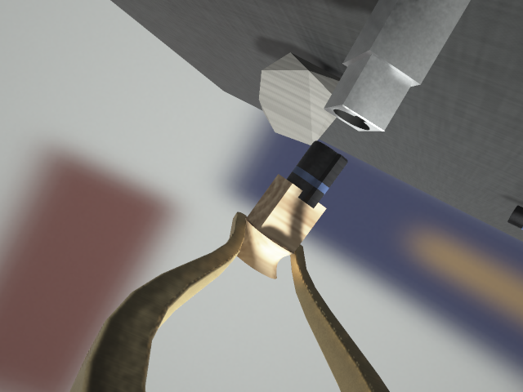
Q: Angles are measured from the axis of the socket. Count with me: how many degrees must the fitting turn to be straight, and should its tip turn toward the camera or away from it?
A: 2 degrees, toward the camera.
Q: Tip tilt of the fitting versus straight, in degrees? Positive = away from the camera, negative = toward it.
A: +2°
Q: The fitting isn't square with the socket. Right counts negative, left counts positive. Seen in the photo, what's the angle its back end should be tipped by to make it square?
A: -6°
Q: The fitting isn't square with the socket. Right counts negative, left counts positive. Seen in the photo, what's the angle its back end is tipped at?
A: 6°
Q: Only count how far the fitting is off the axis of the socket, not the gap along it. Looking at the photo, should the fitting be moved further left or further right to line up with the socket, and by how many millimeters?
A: Further right, 1 mm
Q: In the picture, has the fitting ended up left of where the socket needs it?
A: Yes
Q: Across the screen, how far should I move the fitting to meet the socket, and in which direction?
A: 1 mm to the right
